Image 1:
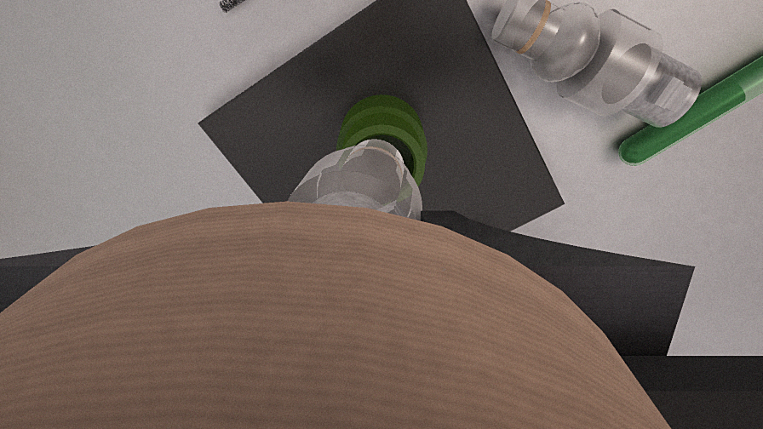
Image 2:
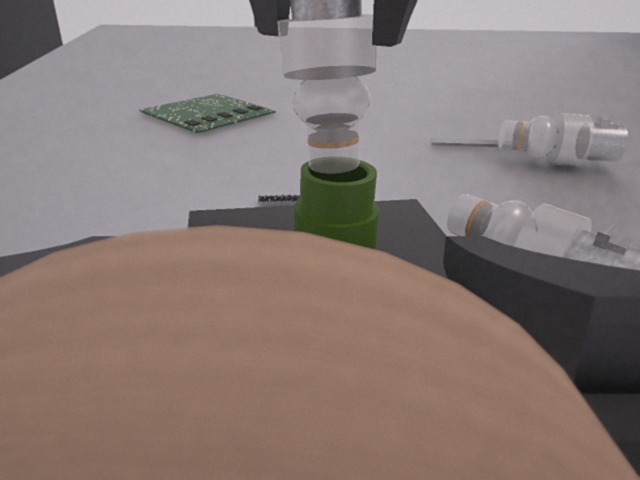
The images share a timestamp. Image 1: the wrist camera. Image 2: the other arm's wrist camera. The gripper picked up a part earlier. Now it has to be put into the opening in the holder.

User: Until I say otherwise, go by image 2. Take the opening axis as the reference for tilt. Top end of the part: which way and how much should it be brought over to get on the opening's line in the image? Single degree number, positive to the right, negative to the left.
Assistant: 6°

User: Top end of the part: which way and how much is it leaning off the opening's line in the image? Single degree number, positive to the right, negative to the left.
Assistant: -6°

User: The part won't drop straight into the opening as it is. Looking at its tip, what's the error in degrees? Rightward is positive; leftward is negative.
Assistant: +6°

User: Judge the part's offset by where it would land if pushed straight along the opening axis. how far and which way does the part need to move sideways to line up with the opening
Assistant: 1.5 mm right

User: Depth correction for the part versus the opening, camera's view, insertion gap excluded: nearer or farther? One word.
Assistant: nearer

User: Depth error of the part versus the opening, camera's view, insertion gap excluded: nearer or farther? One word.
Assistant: farther

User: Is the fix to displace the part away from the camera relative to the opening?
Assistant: No

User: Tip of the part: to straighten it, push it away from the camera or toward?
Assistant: Away

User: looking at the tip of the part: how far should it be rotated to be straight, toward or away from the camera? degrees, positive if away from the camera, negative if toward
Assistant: +4°

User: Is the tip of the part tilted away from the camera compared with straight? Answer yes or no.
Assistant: no
